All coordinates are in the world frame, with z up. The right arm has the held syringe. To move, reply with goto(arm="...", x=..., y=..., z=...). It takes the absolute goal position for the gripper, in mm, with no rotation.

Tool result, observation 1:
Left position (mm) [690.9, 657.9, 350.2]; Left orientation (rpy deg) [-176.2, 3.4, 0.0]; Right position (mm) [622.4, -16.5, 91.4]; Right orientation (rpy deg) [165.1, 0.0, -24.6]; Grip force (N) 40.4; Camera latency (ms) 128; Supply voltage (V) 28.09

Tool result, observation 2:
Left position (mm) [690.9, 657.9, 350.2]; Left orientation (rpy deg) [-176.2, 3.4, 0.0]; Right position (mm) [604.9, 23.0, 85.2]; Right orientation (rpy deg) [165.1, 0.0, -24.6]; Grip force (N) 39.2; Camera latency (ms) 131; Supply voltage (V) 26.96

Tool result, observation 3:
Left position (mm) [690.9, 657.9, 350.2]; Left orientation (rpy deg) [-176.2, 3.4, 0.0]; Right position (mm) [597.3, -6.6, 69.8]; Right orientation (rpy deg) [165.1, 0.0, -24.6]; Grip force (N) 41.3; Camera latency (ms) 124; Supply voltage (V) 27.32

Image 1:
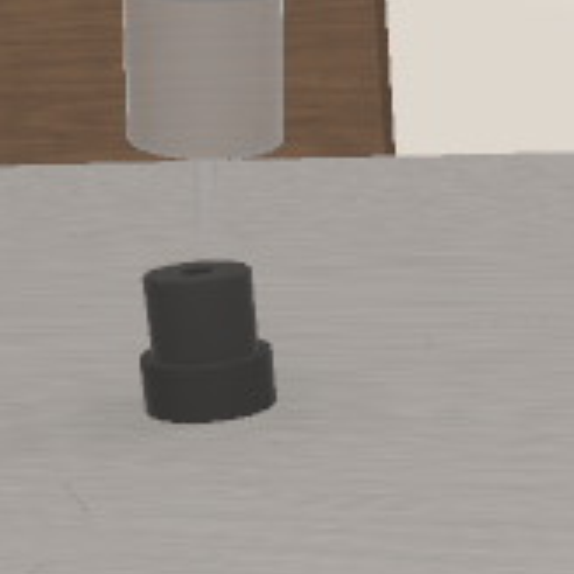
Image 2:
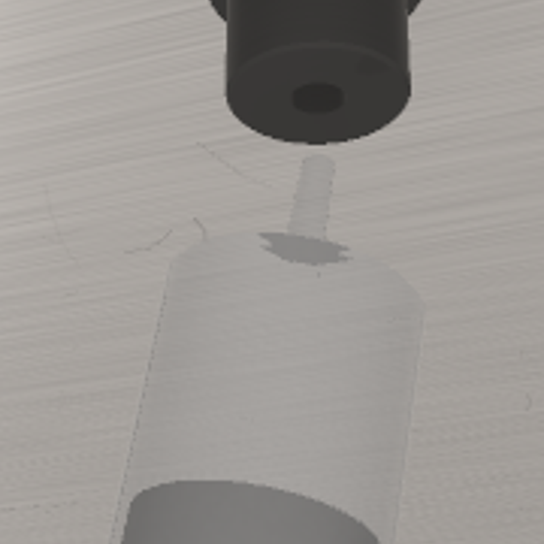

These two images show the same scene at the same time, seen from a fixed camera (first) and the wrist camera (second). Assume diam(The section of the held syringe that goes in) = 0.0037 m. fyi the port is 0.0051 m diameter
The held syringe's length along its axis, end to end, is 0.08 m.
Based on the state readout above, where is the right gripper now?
[597.3, -6.6, 69.8]
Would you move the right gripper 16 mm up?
goto(arm="right", x=597.3, y=-6.6, z=85.8)
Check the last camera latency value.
124 ms
